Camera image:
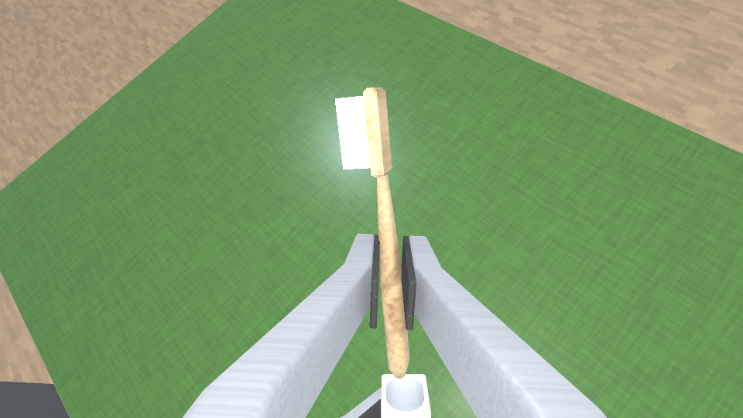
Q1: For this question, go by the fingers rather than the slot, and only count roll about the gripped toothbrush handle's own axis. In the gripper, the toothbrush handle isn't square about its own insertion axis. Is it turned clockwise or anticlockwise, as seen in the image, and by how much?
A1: clockwise, 14°
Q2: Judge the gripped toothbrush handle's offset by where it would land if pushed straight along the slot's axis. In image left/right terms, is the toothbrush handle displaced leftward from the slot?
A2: Yes
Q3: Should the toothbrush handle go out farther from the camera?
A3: No
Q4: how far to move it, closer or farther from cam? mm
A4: closer, 4 mm
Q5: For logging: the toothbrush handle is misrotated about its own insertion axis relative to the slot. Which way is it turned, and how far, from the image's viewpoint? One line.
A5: clockwise 13 degrees
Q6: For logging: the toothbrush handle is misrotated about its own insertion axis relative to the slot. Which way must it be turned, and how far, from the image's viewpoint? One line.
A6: counterclockwise 13 degrees
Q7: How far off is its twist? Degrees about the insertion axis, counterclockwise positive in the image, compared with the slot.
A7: -13
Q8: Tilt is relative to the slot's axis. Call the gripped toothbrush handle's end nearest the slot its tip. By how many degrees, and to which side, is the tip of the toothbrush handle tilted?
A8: 4° to the right
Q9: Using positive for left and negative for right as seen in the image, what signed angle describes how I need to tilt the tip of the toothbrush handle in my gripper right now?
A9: 4°
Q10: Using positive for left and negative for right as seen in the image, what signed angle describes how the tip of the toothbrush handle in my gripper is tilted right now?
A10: -4°
